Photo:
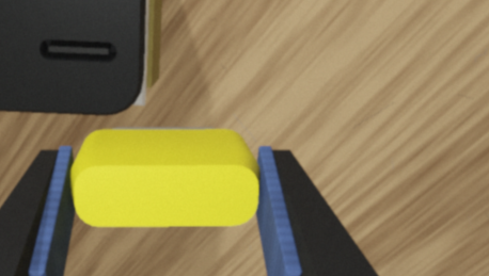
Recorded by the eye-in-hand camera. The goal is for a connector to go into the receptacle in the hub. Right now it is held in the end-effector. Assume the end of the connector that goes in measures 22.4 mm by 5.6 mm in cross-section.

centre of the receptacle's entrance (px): (78, 51)
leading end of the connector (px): (163, 141)
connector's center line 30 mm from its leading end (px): (166, 192)
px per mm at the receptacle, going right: 3.4
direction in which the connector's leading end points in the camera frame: [-0.02, -0.34, 0.94]
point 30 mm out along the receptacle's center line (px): (63, 84)
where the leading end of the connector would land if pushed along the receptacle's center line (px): (164, 39)
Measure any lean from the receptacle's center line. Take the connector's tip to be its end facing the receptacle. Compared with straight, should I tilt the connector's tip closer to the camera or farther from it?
Closer to the camera.
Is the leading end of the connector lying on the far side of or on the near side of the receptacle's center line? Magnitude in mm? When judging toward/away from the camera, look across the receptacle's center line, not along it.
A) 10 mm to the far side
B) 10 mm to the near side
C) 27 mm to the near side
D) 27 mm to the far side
B
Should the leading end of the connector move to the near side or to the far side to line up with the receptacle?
far side
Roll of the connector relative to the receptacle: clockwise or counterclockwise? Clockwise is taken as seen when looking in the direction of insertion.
counterclockwise
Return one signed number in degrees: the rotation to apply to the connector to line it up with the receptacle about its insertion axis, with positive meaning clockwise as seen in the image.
3
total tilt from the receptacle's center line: 10 deg
